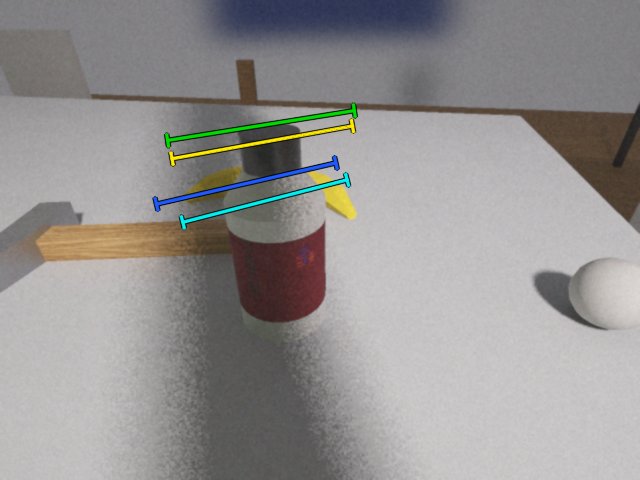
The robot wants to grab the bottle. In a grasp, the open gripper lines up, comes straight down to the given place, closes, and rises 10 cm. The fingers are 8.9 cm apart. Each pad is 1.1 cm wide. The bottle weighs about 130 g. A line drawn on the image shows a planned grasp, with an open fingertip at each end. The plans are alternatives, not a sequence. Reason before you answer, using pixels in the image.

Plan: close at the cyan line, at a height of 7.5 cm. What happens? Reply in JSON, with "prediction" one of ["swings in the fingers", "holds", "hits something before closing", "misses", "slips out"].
Open fingertips: [182, 222] and [347, 179]
Way in: clear.
The fingers overlap it by 3.4 cm from their tips.
Width at the pads: 4.9 cm
Once gripped, the pads press on it head-on.
Weight: about 130 g
Center of mass: [279, 247], 0.1 cm horizontally from the middle of where it's gripped
The pads can hold that.
Answer: {"prediction": "holds"}

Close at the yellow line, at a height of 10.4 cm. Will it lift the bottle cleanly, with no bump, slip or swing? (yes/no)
Open fingertips: [172, 158] and [352, 125]
Way in: clear.
The fingers overlap it by 0.4 cm from their tips.
Width at the pads: 2.7 cm
Once gripped, the pads press on it head-on.
Weight: about 130 g
Center of mass: [279, 247], 0.0 cm horizontally from the middle of where it's gripped
The pads can hold that.
Answer: yes
